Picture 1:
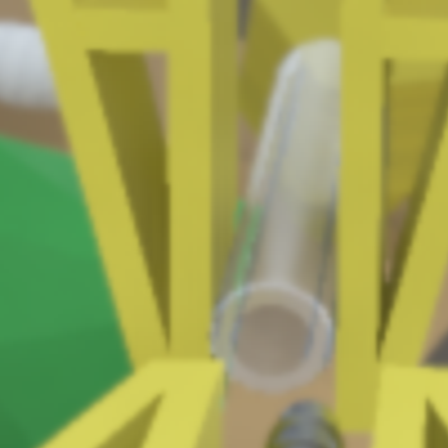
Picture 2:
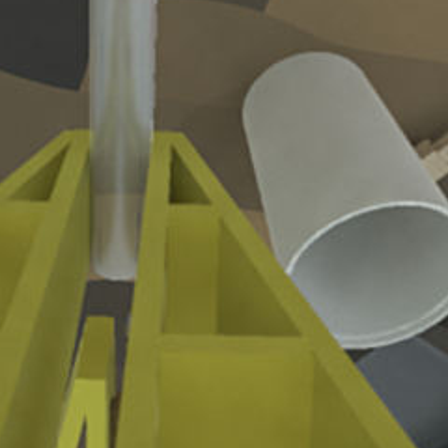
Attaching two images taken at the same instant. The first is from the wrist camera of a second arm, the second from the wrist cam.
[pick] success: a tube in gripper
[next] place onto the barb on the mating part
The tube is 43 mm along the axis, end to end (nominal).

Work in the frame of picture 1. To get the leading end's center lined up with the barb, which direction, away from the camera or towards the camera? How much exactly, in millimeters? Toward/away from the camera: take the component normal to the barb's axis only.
1.7 mm away
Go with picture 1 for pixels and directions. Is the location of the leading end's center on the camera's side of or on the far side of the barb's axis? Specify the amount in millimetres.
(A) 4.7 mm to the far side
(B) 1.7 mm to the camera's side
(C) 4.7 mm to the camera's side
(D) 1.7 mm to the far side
B
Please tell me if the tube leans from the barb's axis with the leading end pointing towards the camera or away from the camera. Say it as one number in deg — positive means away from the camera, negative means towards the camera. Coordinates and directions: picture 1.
7.3
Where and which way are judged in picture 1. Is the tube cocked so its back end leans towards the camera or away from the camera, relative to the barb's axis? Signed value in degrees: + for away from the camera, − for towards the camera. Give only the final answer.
-7.3
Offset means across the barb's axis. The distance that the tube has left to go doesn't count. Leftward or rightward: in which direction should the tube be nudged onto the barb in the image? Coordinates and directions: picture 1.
Rightward
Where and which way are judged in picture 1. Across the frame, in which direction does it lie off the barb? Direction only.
left
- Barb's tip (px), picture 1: (308, 428)
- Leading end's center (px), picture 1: (271, 340)
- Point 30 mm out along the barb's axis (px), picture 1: (337, 263)
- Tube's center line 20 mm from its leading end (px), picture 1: (300, 206)
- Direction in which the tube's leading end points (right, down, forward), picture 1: [-0.03, 0.38, -0.92]
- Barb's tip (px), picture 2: (142, 310)
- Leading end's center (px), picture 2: (119, 263)
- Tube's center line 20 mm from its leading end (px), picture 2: (121, 128)
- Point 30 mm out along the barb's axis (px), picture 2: (143, 102)
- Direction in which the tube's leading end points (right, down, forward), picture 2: [-0.03, 0.93, 0.37]
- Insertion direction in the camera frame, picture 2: [-0.01, 0.97, 0.25]
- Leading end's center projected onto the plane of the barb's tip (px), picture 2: (119, 319)
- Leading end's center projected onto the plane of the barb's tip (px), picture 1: (259, 391)
